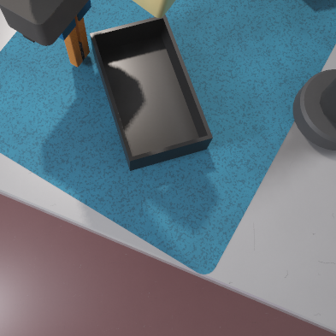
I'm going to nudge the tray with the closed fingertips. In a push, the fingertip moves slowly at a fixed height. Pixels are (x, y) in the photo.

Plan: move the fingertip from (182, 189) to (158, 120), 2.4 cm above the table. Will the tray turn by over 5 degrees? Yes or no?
No
